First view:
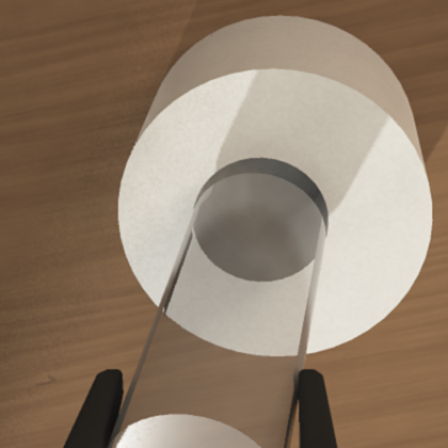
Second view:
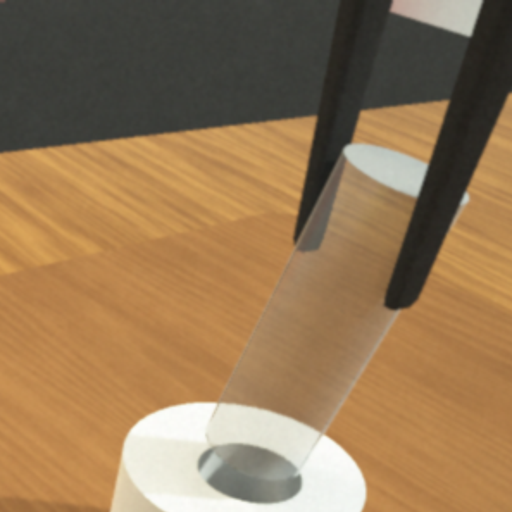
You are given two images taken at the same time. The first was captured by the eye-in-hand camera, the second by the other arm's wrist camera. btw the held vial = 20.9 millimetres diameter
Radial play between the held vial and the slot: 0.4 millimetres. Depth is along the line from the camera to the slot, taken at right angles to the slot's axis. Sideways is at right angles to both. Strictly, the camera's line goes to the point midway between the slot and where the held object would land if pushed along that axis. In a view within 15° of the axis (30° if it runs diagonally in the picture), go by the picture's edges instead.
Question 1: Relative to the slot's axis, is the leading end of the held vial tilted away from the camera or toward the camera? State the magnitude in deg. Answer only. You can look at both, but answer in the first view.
Toward, 9.1°
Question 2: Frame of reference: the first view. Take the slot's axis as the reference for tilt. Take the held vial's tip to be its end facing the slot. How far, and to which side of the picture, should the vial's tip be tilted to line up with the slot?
4.6° to the left
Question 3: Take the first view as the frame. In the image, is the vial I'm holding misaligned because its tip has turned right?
Yes
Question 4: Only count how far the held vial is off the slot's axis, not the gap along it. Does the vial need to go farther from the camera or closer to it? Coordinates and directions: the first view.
Farther from the camera, by 1.2 mm.
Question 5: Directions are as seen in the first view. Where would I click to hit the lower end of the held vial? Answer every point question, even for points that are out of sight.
(259, 228)
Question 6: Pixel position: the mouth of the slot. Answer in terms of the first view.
(260, 221)
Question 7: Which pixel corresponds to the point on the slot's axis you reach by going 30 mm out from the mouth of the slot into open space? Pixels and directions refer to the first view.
(250, 312)
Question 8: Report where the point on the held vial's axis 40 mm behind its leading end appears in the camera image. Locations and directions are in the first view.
(212, 402)
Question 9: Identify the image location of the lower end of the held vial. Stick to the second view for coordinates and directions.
(251, 450)
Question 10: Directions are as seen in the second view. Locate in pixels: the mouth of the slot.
(249, 472)
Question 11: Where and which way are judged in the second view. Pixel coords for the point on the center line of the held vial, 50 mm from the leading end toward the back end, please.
(392, 198)
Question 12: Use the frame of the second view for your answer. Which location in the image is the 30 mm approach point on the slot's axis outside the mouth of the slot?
(295, 334)
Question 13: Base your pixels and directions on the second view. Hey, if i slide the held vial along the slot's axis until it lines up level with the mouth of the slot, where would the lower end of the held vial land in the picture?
(244, 473)
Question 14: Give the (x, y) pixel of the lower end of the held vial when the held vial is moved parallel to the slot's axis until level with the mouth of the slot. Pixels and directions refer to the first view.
(260, 213)
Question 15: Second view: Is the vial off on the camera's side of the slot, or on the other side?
the camera's side
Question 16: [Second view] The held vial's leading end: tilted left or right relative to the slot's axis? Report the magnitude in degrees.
Left, 10.0°
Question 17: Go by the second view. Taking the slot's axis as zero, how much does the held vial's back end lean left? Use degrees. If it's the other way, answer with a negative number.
-10.0
